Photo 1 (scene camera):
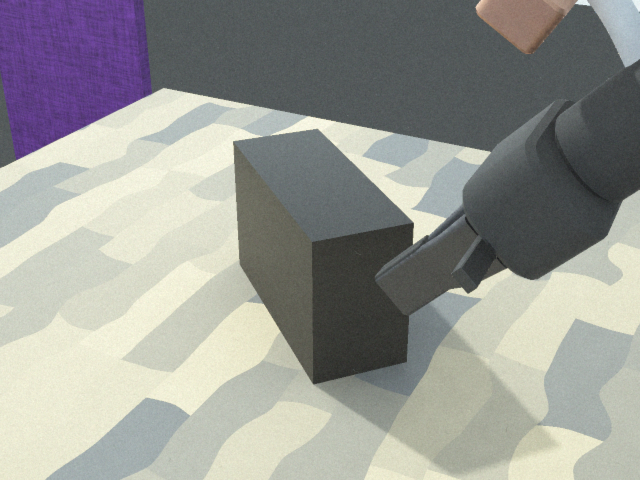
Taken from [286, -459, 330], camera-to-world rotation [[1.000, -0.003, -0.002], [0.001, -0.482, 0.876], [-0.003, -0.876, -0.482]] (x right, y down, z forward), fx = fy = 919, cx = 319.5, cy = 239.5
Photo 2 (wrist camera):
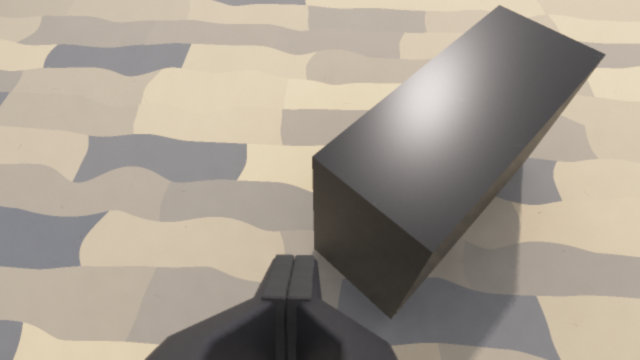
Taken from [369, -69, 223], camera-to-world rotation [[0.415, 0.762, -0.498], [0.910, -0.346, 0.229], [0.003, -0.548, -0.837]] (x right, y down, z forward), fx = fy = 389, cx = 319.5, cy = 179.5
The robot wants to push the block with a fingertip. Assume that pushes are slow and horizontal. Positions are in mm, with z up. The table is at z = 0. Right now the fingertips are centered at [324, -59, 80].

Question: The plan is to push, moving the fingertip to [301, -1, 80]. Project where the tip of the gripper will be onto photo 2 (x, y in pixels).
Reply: [398, 186]

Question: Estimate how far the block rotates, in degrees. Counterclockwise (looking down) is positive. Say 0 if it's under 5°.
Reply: 0
